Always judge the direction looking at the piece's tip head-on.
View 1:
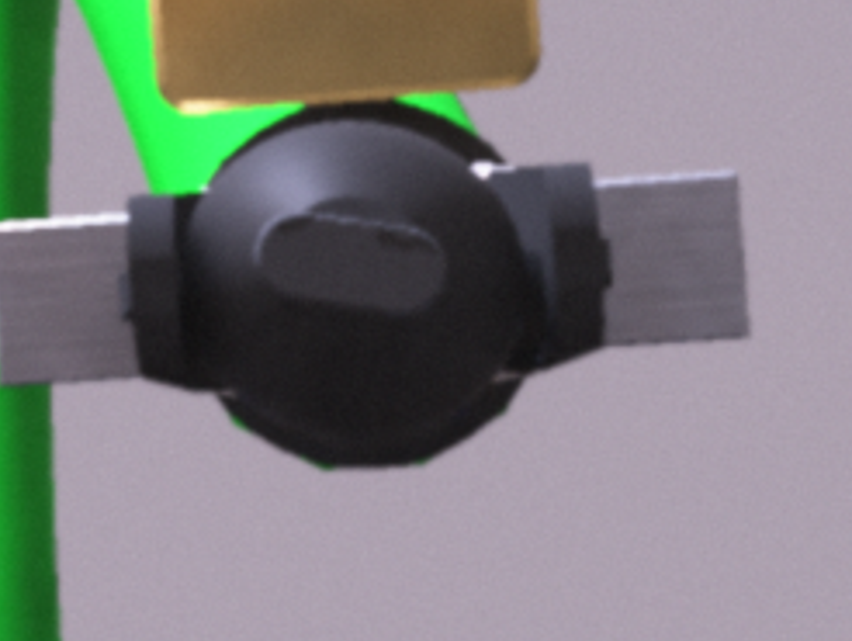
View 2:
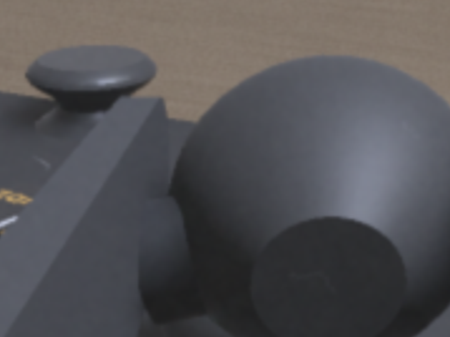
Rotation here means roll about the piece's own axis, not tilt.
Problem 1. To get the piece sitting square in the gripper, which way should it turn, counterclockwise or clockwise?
counterclockwise
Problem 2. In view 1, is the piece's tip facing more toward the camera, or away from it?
toward
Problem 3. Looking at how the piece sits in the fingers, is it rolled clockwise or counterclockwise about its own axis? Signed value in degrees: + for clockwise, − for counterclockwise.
13
